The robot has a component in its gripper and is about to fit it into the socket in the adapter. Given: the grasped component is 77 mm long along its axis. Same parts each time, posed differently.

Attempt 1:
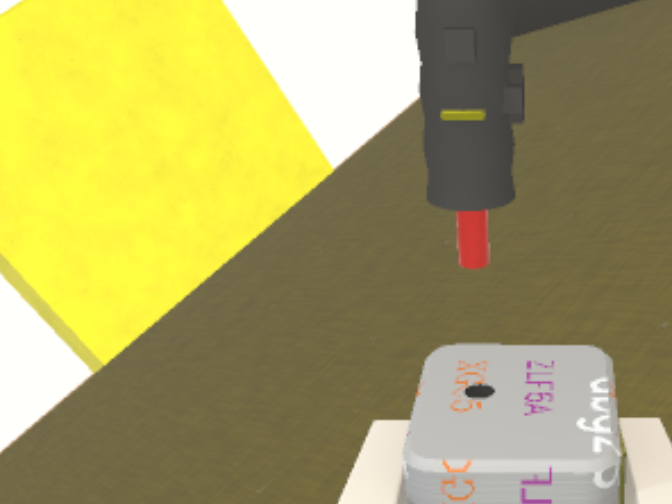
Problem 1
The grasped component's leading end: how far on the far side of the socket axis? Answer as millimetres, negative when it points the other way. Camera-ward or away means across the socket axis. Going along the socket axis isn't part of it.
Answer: 0.1
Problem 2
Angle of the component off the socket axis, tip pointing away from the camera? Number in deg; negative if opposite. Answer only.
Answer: 0

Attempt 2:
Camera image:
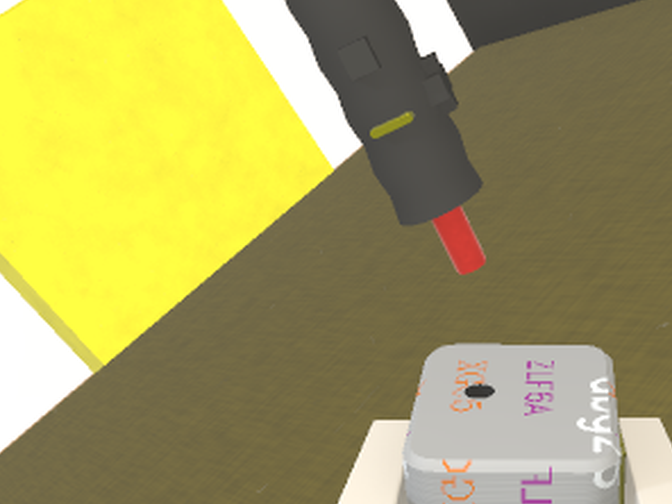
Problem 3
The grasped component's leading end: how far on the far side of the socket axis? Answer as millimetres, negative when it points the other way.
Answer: -5.8
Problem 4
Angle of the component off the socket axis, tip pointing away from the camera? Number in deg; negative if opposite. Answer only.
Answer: -2

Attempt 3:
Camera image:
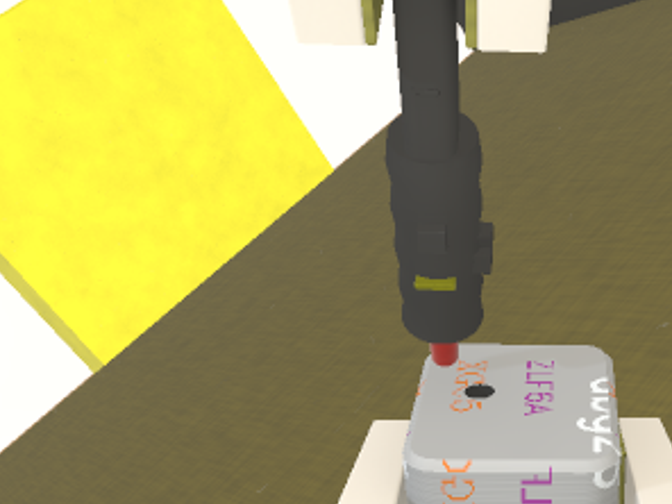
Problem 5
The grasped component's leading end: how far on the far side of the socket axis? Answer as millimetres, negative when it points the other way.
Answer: 6.4
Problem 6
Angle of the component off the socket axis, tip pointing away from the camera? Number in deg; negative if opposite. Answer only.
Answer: 22

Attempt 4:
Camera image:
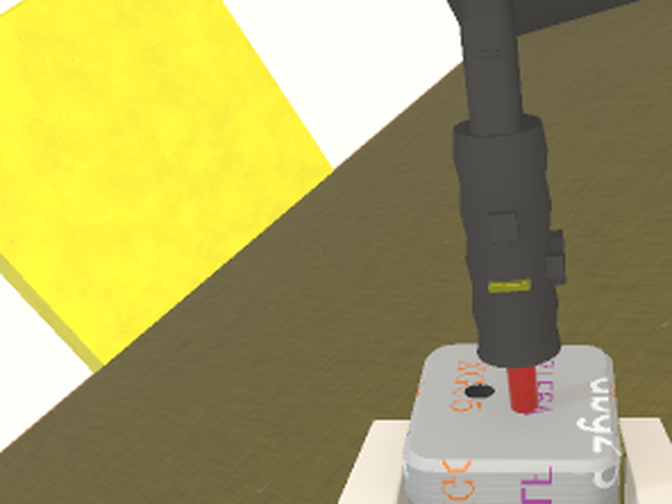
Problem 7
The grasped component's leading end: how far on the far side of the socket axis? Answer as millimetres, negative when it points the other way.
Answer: -5.6
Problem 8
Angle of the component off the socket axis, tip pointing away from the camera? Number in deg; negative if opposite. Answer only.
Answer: 0

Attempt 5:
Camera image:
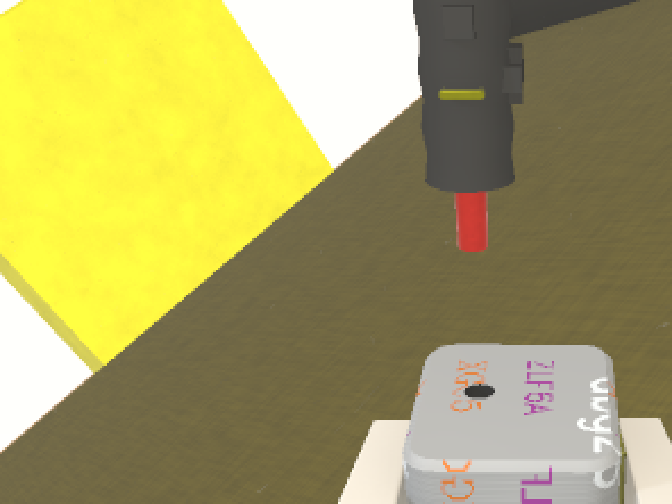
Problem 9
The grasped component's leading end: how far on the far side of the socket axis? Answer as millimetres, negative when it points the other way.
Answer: 0.0
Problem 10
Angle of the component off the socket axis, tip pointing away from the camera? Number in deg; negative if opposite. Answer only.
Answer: 0

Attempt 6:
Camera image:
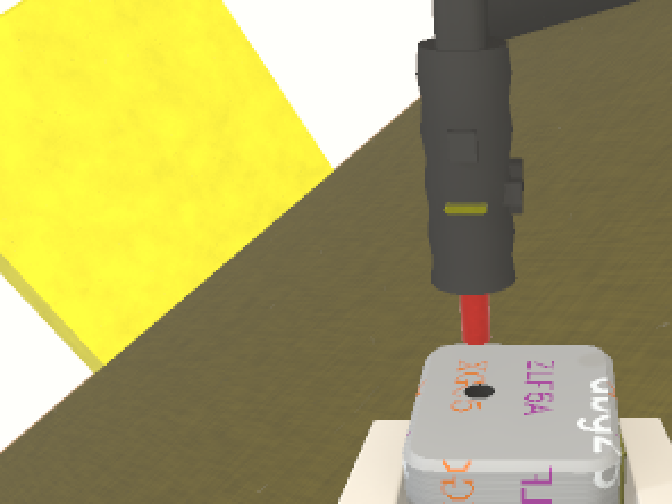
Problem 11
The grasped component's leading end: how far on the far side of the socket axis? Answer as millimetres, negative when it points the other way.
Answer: 0.1
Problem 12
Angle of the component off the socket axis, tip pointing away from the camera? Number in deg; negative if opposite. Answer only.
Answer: 0

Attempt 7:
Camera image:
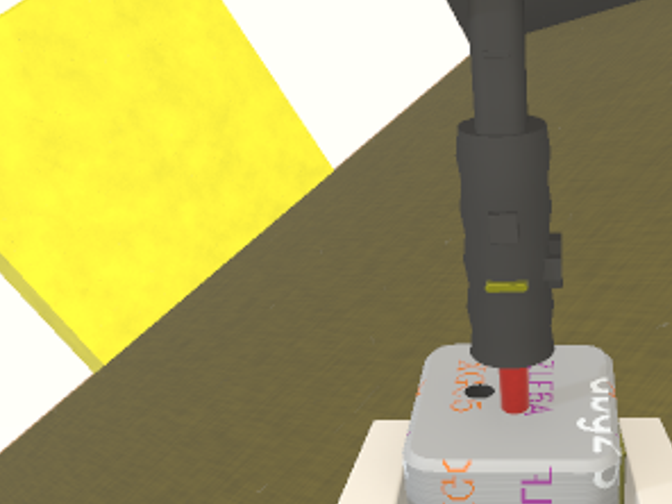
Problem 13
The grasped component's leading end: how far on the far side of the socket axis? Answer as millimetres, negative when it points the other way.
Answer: -5.6
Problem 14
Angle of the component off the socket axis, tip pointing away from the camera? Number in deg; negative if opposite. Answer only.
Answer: 0

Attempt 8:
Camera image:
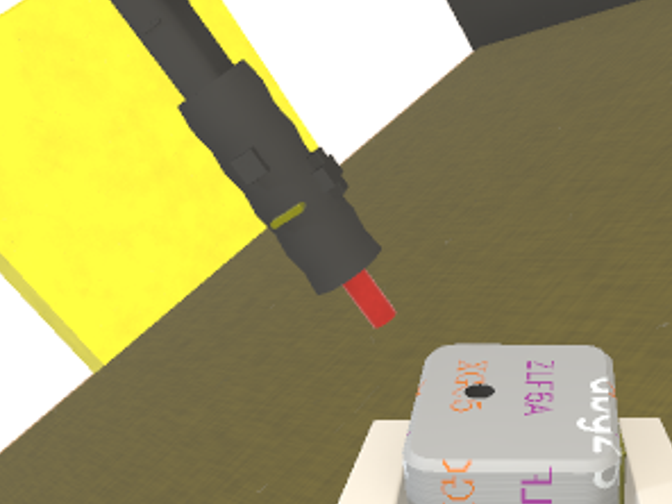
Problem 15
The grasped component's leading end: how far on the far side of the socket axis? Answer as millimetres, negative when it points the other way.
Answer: 10.6
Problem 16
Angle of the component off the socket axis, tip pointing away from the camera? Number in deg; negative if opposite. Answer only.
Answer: -5
